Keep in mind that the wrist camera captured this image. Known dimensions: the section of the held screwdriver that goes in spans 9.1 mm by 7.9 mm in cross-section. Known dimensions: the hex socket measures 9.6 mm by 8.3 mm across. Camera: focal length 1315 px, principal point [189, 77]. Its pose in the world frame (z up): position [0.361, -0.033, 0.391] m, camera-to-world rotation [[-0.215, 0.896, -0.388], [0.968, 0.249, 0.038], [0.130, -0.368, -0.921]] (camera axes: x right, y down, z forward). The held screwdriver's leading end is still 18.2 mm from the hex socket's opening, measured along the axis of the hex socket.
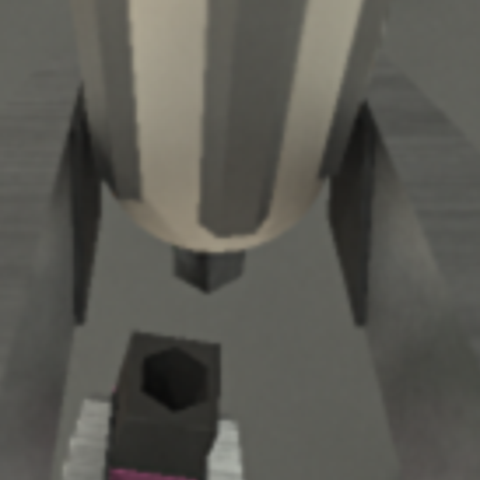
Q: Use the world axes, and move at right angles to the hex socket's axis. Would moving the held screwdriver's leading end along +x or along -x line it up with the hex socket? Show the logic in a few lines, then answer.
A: Move right ≈ 1.2 mm, along [0.13, 0.99, 0.06]
Move to the far side ≈ -4.5 mm, along [-0.90, 0.14, -0.41]
x: 1.2 × 0.13 + -4.5 × -0.9 = 4.2 mm
Final answer: +x
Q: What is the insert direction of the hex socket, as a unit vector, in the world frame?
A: [0.41, 0.00, -0.91]
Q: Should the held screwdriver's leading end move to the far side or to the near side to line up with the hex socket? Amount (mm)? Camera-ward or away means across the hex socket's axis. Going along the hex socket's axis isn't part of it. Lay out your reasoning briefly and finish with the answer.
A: Tip at [207, 258], hex socket at [175, 378]
Gap along the axis ≈ 18.2 mm
Pushed straight in, it lands at [176, 346]
Its miss has a component of 30.5 px to the far side
Scale that way ≈ 6.71 px/mm
Offset = 30.5 / 6.71 = 4.5 mm
Final answer: Near side, 4.5 mm
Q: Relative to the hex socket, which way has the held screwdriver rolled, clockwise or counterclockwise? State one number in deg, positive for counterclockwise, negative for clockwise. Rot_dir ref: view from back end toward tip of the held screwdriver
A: 4
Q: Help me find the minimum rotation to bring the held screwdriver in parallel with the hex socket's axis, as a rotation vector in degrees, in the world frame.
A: [-7, -21, -3]
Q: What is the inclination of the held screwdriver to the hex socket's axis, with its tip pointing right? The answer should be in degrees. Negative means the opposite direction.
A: 5
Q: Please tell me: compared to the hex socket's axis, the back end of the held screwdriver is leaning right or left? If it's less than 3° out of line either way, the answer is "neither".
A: Left
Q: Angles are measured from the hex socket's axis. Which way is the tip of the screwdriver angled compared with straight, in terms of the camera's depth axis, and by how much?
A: Away from the camera, 22°
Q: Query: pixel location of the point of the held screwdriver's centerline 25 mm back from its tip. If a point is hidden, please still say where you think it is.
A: [212, 178]
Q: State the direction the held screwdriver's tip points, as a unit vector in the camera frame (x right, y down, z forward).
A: [-0.01, 0.44, 0.90]
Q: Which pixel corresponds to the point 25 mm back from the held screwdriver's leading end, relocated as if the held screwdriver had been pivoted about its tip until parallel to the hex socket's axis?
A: [260, 110]
